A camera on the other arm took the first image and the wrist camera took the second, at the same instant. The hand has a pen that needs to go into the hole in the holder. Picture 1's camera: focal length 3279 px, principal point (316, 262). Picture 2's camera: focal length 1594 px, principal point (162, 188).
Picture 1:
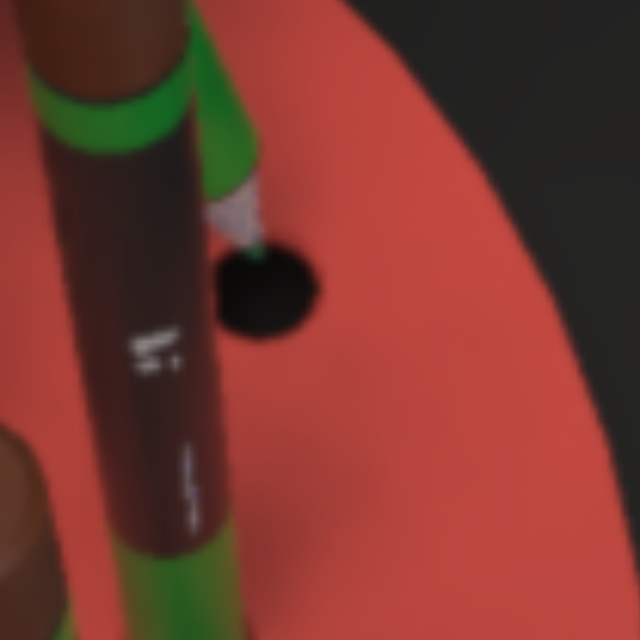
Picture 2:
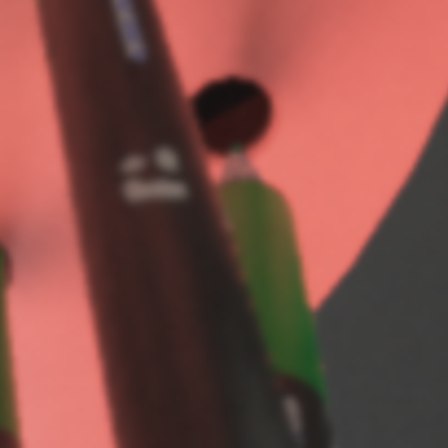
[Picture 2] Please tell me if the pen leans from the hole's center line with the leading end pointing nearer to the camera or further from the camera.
further
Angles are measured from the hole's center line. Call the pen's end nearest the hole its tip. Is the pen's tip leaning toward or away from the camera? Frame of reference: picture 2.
It's leaning away from the camera.
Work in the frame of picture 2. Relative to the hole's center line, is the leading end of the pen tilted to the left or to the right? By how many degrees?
right, 5°
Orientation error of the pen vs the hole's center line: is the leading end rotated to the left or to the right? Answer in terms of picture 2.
right
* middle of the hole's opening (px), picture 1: (260, 284)
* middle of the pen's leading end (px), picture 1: (256, 255)
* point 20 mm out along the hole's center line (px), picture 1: (253, 175)
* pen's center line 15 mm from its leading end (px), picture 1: (214, 175)
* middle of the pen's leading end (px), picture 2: (236, 149)
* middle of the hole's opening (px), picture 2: (229, 120)
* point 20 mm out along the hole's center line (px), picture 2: (264, 218)
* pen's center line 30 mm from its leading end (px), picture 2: (250, 275)
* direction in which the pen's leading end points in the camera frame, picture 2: [0.00, -0.41, 0.91]
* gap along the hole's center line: 6.2 mm
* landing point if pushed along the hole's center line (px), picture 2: (226, 121)
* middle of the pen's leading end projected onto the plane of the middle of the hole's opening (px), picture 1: (258, 287)
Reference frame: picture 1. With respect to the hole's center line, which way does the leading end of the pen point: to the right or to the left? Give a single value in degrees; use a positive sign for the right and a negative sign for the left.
12
